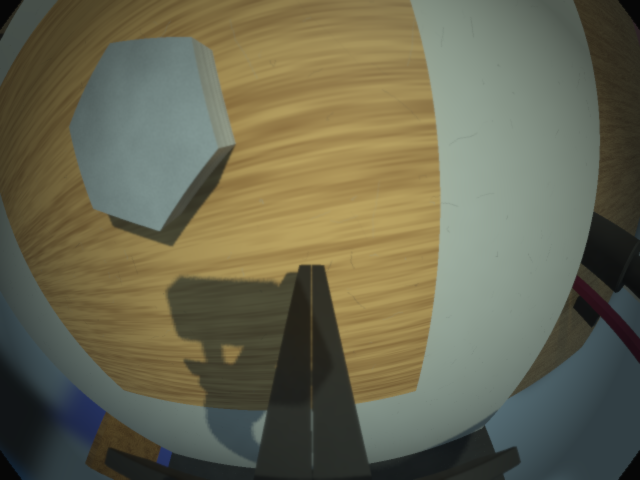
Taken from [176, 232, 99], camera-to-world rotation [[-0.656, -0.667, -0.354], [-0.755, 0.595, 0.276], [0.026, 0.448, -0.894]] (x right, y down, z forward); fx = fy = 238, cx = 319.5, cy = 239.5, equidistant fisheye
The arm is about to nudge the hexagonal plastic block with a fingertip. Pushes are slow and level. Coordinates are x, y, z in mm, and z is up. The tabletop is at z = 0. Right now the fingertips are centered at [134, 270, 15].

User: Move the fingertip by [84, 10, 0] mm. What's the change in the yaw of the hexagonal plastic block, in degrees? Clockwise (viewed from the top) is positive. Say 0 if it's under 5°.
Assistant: 0

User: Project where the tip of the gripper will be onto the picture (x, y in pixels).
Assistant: [153, 147]
